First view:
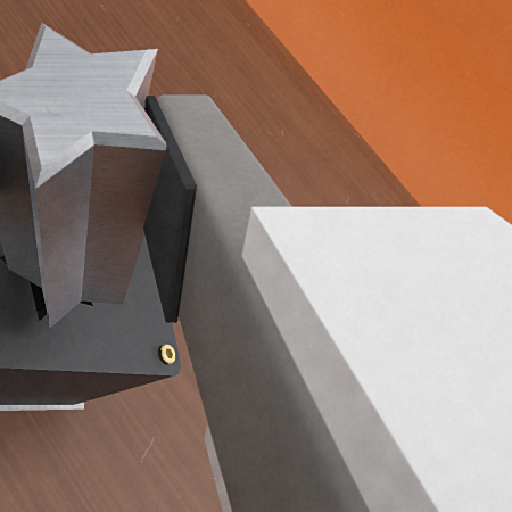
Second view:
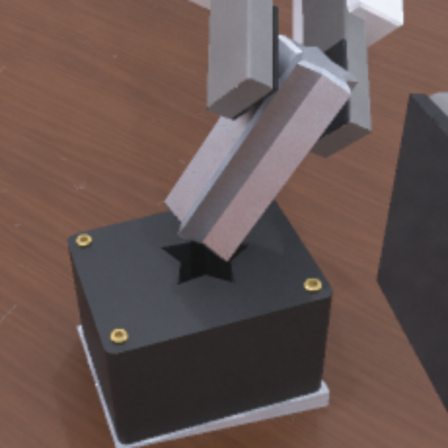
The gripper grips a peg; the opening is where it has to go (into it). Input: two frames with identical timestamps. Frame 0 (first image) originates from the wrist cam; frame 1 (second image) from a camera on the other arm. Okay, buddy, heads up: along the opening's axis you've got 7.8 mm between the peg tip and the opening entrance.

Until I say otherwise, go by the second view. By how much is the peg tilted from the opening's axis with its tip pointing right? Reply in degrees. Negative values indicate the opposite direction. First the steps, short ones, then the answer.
Tip at (200, 231)
50 mm back along its center line: (288, 107)
If it were straight, that would be at (197, 104)
The difference has a component of 93.0 px right
At about 3.46 px/mm, that's 93.0 / 3.46 = 26.9 mm
Its rear end leans asin(26.9 / 50) = 33° that way, so its tip points left
Answer: -33

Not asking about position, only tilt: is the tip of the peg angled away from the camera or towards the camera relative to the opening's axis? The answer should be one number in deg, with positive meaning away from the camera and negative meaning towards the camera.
-13

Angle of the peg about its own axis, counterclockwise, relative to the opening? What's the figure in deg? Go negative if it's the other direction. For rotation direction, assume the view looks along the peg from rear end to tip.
-5

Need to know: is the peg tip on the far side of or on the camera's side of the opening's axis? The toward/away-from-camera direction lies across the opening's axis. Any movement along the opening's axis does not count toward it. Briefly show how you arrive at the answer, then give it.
The second view: tip at (200, 231), opening at (205, 256)
The first view: tip at (70, 270), opening at (51, 266)
Let g be the gap along the axis, d the offset away from the second view's camera, and s the offset to the right in the second view
s ≈ -1.3 mm
In the second view it looks 8.1 mm out along the axis: 0.71 g + 0.7 d = 8.1
In the first view it looks 3.4 mm out along the axis: 0.65 g - 0.61 d - 0.46 s = 3.4
Solving: g = 7.8 mm, d = 3.7 mm
Answer: Far side
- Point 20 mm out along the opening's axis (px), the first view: (98, 237)
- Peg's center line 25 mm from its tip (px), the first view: (71, 226)
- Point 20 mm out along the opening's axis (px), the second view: (204, 210)
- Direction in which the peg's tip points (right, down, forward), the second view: [-0.47, 0.74, 0.49]
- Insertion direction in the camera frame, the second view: [0.10, 0.73, 0.68]
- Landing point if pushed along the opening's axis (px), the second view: (201, 248)
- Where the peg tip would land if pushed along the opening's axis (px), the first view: (52, 280)
